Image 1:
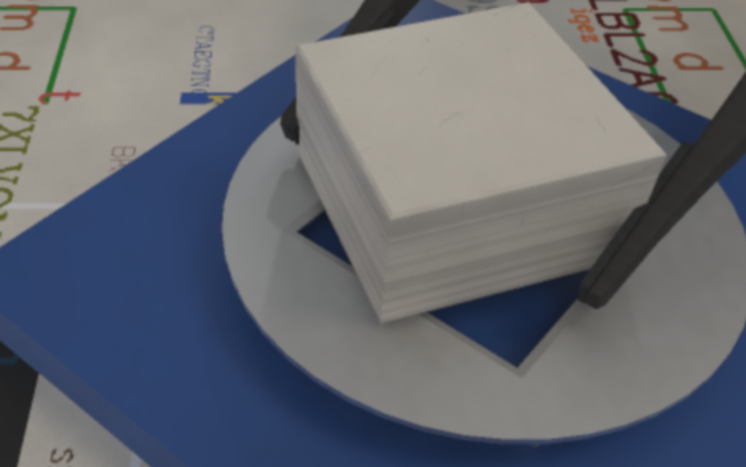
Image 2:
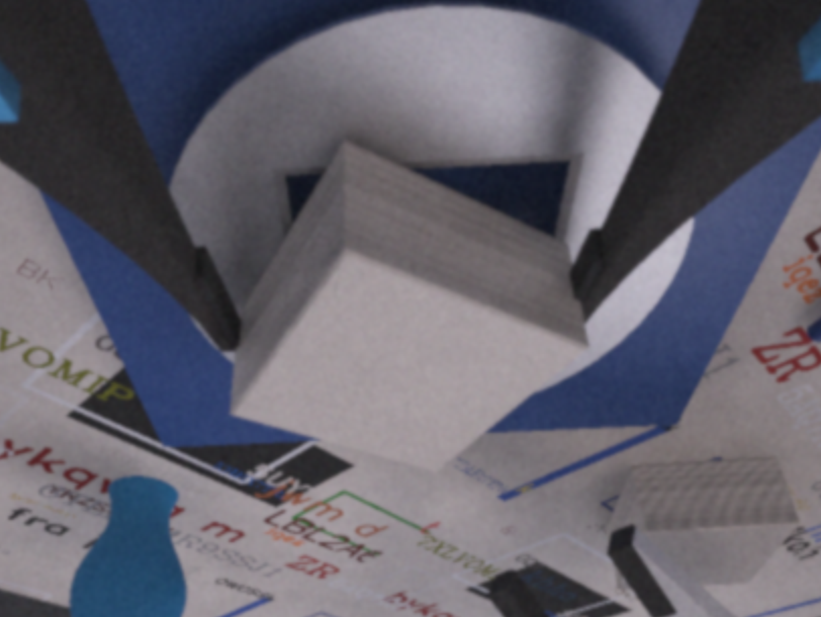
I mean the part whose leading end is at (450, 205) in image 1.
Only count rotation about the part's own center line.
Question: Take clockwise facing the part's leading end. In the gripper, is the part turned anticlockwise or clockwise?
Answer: anticlockwise
